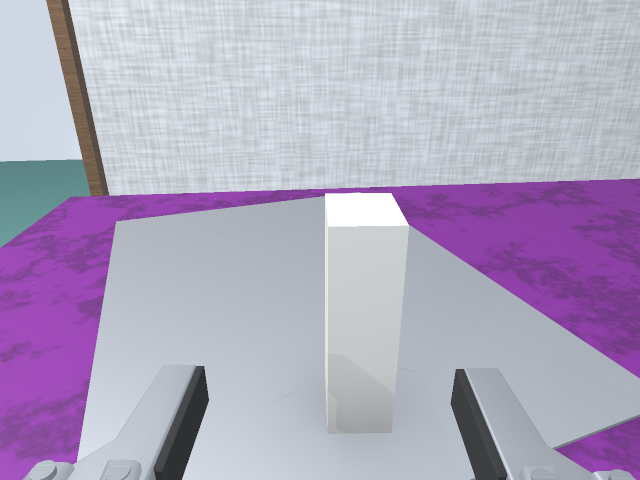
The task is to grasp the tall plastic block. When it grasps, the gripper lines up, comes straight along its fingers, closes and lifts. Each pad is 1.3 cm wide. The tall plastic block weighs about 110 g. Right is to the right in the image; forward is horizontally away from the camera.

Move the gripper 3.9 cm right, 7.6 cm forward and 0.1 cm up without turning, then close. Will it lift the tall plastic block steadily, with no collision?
No.

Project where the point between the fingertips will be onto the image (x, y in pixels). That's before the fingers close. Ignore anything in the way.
[416, 257]
